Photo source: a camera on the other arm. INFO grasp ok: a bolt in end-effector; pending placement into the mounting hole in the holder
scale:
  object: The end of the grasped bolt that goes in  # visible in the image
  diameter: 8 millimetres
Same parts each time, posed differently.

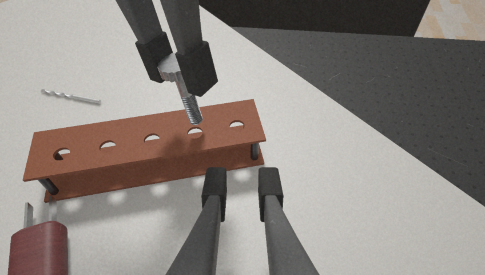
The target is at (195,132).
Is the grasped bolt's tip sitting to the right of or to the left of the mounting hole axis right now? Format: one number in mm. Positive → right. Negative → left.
2.0
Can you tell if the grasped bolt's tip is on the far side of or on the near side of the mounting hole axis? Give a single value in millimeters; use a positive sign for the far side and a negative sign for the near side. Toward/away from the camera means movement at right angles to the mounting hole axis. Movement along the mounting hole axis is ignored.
2.0
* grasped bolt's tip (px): (196,120)

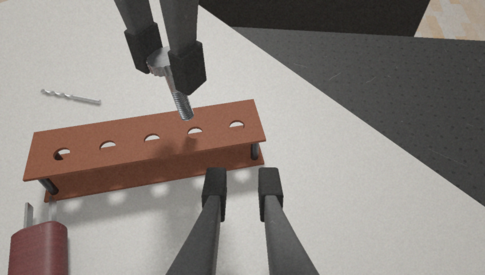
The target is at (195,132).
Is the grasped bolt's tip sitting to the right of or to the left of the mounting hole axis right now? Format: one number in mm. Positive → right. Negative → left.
-2.4
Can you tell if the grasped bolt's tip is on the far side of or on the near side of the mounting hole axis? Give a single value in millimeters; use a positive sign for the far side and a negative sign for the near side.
2.8
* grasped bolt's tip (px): (187,116)

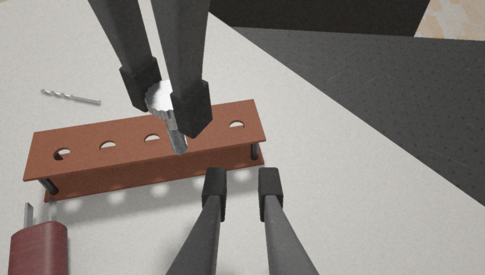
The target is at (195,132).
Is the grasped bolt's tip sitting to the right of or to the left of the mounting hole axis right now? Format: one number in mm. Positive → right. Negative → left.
-9.9
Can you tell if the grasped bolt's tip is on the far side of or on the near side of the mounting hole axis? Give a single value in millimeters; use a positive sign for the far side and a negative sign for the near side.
-18.8
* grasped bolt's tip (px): (180,148)

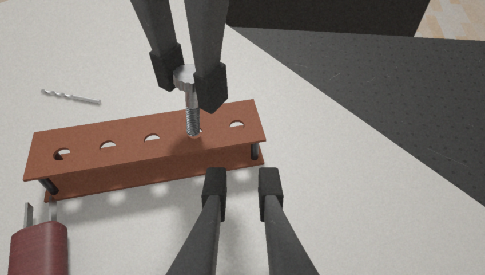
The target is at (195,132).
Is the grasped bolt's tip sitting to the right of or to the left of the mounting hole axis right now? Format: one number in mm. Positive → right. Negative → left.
-1.0
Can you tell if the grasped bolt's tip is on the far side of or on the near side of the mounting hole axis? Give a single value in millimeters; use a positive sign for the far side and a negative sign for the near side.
-1.2
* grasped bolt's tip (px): (193,132)

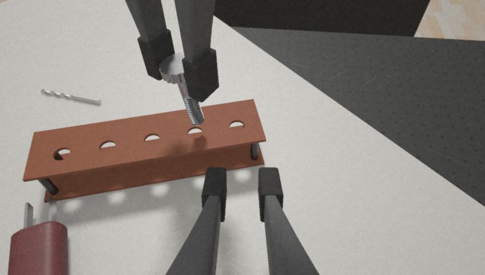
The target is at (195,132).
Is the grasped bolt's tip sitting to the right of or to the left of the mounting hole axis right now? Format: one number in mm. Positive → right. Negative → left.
2.9
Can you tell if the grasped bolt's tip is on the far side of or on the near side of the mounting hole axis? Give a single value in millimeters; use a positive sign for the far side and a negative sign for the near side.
0.0
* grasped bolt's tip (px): (198,121)

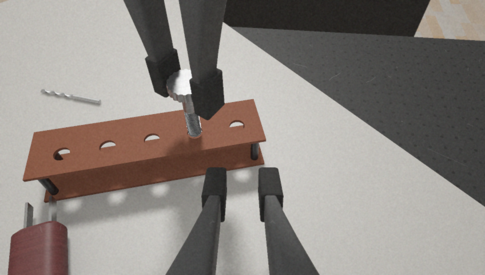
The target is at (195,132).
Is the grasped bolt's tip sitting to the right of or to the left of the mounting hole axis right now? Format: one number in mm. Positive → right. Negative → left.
0.0
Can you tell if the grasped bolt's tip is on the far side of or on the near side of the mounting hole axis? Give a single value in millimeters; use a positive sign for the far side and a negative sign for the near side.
0.0
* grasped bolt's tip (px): (194,132)

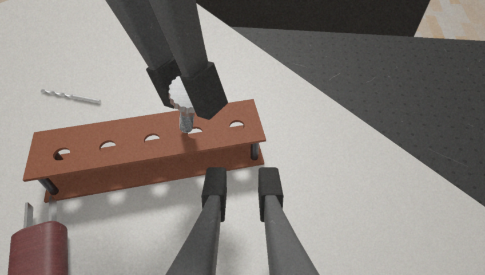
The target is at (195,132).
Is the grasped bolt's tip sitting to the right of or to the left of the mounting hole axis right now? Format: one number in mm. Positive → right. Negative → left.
-4.4
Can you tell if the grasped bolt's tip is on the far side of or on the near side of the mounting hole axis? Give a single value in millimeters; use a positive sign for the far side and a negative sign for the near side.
2.5
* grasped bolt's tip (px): (186,127)
